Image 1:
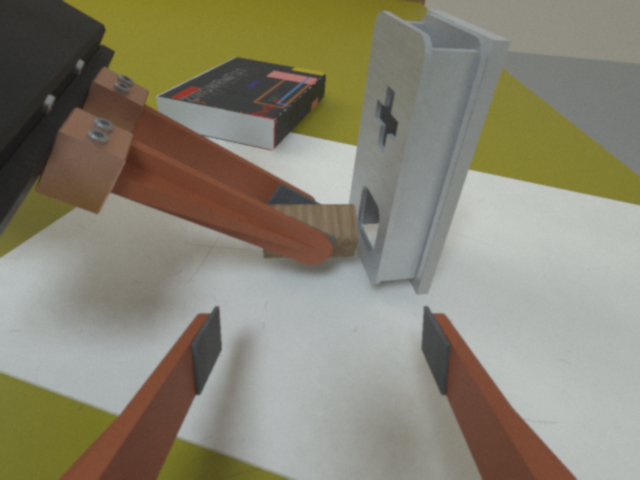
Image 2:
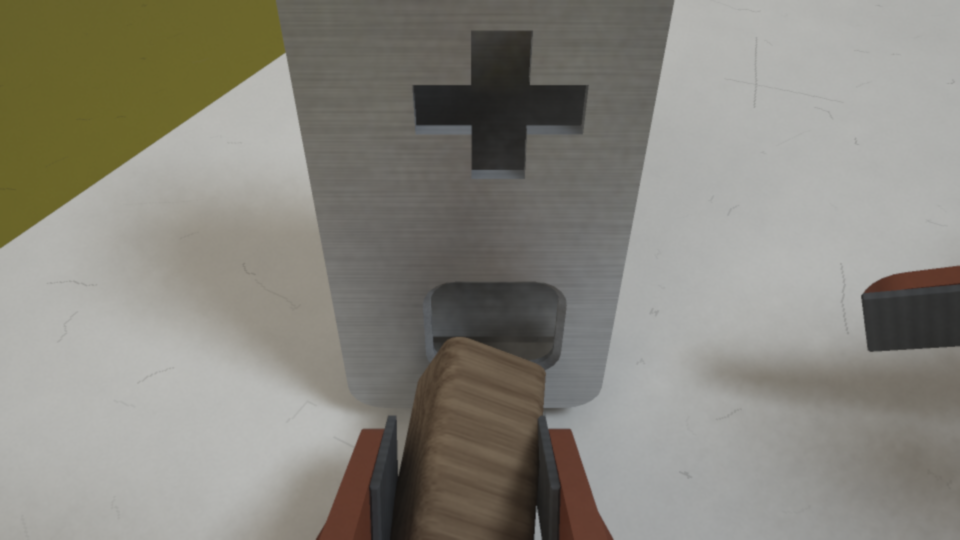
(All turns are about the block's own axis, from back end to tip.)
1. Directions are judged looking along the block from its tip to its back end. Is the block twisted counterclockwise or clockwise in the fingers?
counterclockwise

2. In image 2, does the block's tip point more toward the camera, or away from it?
away

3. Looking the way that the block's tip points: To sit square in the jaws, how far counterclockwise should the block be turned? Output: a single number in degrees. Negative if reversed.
23.8
